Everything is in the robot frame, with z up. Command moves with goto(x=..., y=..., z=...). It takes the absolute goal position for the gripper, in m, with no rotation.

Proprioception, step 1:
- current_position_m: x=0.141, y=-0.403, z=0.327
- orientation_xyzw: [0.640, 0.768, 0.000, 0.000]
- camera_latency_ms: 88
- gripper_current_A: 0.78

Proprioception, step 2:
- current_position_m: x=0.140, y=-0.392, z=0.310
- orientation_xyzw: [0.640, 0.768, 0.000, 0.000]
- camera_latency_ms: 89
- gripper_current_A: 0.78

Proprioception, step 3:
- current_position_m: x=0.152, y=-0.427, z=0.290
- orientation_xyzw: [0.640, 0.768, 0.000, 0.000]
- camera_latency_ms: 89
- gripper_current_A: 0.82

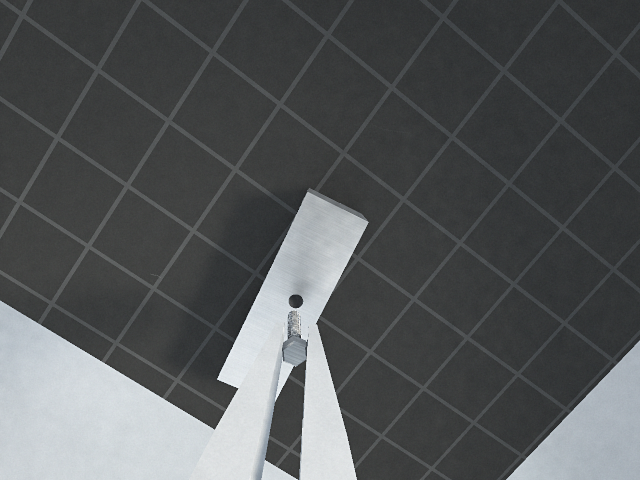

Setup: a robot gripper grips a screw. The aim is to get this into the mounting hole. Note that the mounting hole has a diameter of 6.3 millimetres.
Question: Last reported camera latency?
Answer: 89 ms
